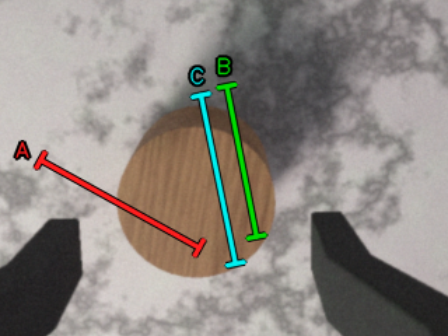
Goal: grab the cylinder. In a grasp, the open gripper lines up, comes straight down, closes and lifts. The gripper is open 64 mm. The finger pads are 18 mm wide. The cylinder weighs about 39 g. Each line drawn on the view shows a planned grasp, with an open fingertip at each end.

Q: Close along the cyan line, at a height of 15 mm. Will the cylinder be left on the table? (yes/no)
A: no
